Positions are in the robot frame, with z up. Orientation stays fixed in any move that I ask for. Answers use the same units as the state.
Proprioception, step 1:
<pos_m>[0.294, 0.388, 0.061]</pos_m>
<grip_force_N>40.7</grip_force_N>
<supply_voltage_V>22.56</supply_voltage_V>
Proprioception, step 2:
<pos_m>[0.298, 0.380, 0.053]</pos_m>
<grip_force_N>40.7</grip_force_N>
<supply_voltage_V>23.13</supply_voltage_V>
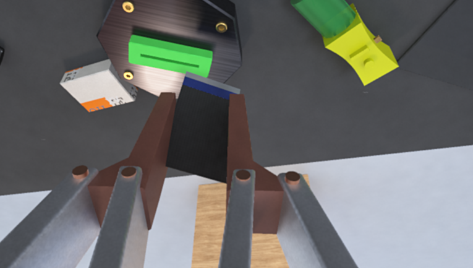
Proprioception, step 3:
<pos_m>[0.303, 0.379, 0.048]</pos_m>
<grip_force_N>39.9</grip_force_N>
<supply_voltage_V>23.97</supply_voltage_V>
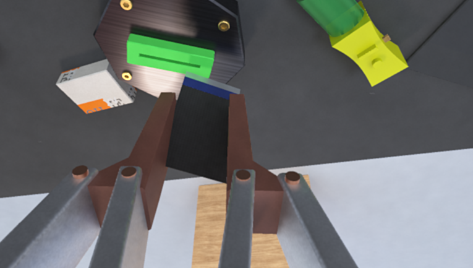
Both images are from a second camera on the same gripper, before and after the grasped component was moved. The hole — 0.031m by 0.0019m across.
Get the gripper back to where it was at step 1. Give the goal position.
[0.294, 0.388, 0.061]
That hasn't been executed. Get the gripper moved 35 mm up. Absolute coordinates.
[0.303, 0.379, 0.083]
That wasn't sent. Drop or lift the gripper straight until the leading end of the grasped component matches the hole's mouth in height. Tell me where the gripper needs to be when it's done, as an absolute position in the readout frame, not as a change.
[0.303, 0.379, 0.044]
